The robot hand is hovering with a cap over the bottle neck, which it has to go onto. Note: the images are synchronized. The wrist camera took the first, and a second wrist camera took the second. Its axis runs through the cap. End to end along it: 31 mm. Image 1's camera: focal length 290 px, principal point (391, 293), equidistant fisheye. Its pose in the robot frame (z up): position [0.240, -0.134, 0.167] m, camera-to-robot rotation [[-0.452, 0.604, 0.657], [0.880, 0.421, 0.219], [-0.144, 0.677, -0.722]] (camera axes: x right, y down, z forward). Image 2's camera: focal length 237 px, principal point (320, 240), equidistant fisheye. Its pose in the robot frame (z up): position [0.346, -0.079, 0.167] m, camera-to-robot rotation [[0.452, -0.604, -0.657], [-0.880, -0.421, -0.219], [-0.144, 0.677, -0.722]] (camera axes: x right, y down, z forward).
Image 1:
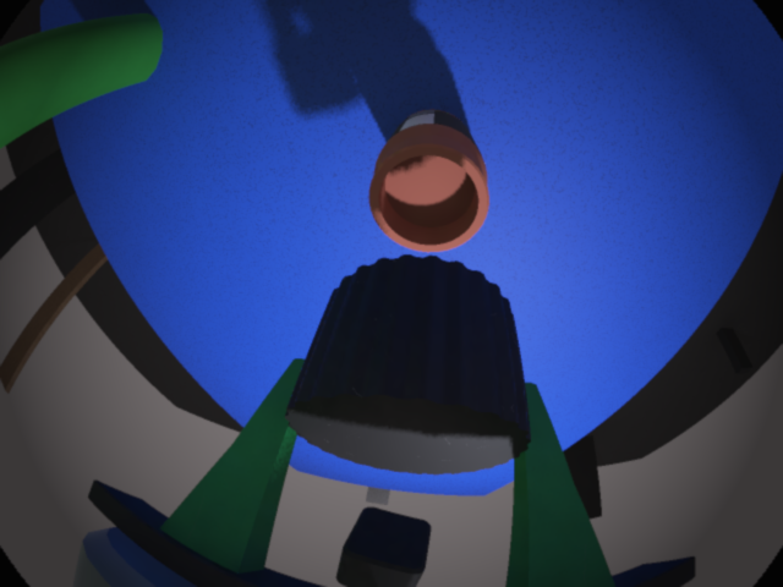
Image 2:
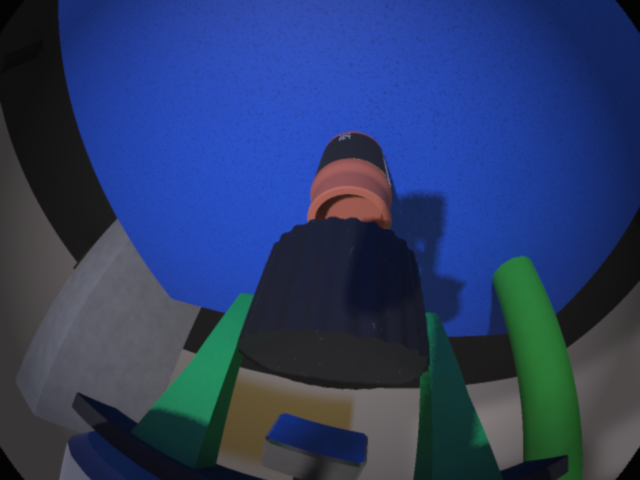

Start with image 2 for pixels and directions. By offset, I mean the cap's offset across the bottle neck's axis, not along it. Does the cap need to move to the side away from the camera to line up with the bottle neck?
Yes
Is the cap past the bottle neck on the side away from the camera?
No
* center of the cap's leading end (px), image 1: (419, 332)
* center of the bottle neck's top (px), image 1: (428, 203)
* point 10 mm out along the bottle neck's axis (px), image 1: (427, 216)
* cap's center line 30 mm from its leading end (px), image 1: (405, 444)
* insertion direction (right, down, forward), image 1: [0.14, -0.68, 0.72]
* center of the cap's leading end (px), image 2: (342, 276)
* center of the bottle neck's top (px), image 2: (349, 223)
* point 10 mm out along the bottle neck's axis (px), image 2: (348, 237)
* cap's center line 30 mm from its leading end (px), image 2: (331, 366)
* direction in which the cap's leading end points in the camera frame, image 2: [0.14, -0.68, 0.72]
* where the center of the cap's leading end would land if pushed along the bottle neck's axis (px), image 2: (349, 199)
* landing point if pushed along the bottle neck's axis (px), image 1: (428, 238)
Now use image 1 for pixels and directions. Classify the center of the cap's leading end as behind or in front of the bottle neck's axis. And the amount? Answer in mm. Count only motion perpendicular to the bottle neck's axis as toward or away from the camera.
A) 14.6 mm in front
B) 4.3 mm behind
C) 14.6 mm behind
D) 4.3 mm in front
C
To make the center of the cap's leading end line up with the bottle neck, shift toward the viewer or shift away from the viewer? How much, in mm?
toward, 14.6 mm
